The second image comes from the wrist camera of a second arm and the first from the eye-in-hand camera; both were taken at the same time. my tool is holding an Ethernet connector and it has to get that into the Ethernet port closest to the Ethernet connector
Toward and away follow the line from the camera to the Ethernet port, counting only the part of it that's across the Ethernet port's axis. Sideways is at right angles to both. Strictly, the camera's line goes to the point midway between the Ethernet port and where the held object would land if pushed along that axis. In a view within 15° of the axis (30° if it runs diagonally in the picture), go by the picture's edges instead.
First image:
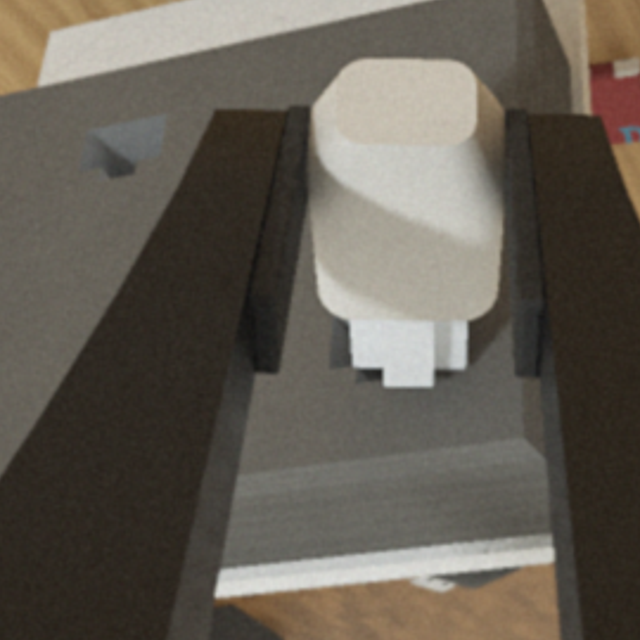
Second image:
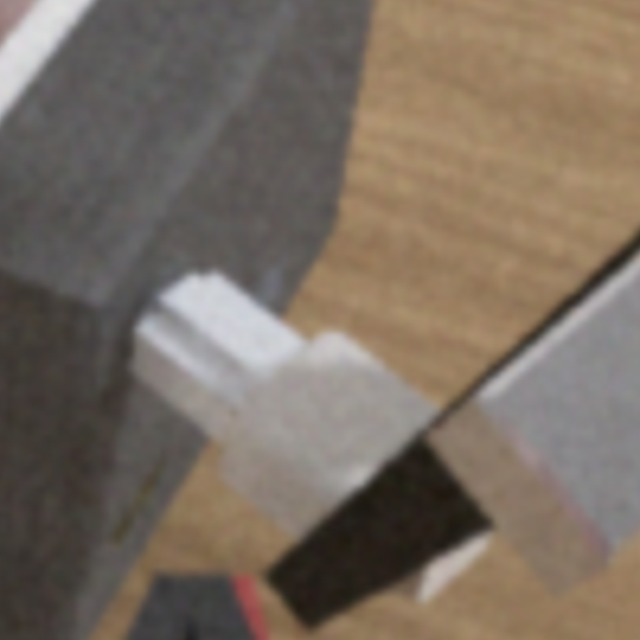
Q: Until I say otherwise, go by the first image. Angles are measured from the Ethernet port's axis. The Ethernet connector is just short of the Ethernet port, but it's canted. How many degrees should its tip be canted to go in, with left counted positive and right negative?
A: -17°

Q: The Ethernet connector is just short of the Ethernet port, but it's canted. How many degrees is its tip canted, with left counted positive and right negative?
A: +17°

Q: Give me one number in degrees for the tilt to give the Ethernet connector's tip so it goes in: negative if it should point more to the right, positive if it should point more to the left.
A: -17°

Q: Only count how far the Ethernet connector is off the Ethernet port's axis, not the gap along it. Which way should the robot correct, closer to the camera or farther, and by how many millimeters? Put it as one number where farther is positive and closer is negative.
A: +5.3 mm

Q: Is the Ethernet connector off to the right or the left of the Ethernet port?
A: It's off to the right.

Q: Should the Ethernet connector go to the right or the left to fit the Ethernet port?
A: It should go to the left.

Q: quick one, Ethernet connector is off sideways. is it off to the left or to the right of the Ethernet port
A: to the right
